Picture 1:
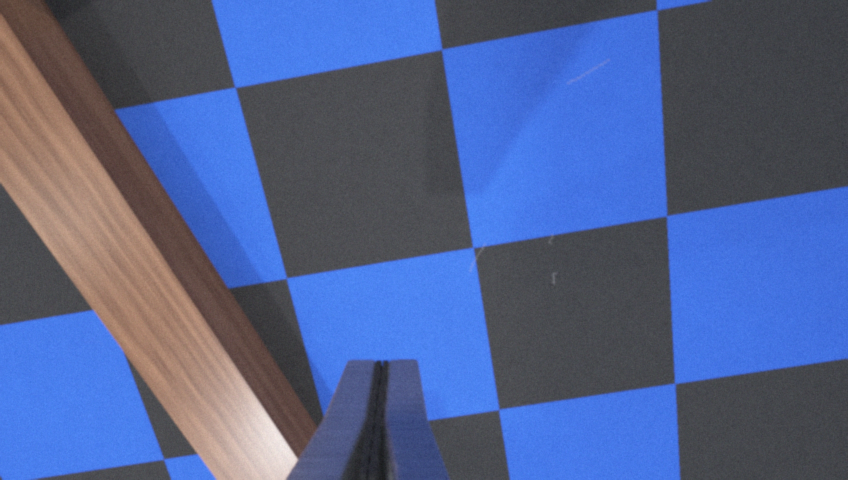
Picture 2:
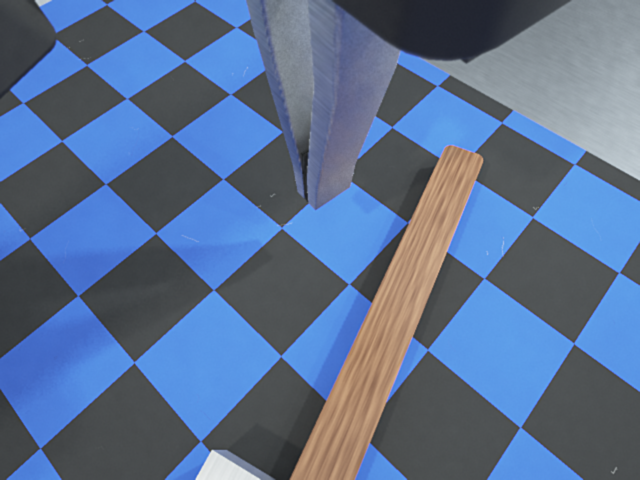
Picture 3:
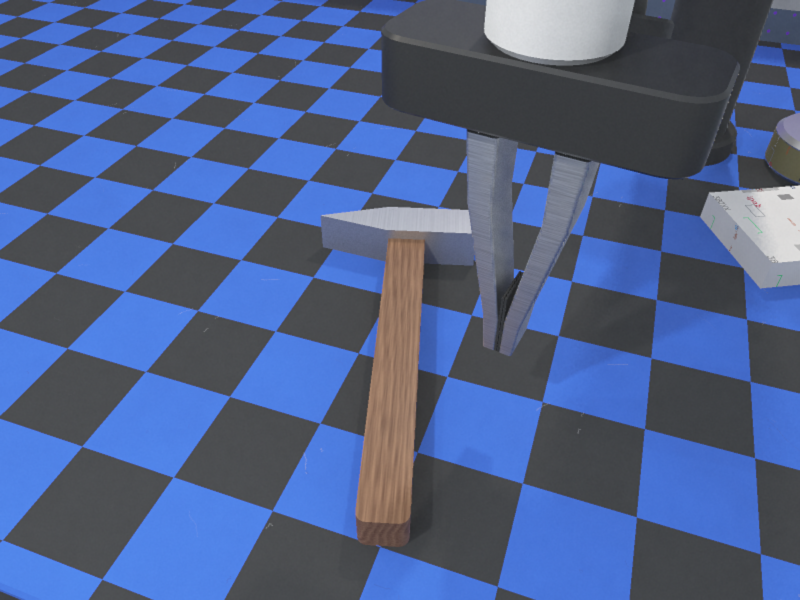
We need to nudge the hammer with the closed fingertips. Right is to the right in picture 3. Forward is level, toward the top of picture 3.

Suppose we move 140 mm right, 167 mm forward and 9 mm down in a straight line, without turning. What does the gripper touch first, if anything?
Nothing
